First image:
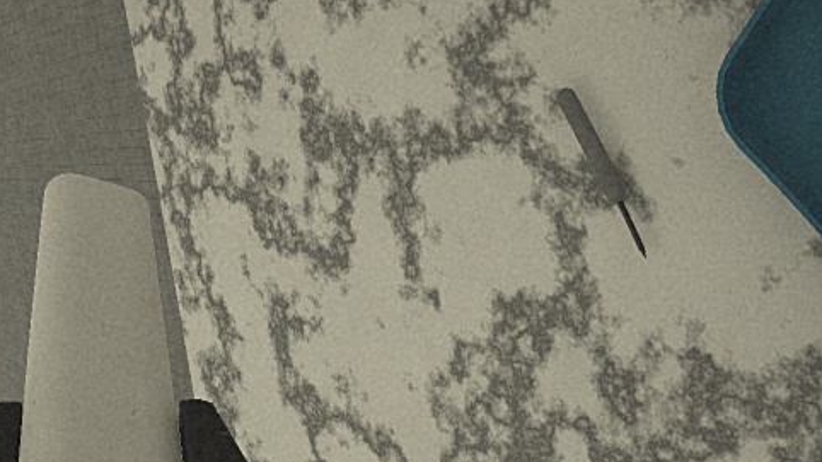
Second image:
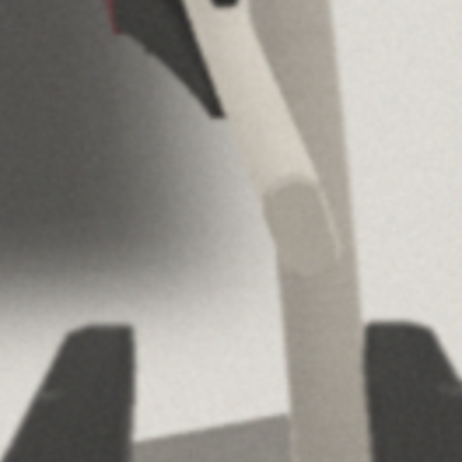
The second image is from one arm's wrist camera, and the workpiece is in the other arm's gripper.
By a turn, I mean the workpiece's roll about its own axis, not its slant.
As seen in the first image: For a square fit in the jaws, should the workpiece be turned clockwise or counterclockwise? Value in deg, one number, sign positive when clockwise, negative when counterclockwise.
-18
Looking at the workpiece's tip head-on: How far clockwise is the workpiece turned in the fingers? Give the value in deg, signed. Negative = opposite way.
-18
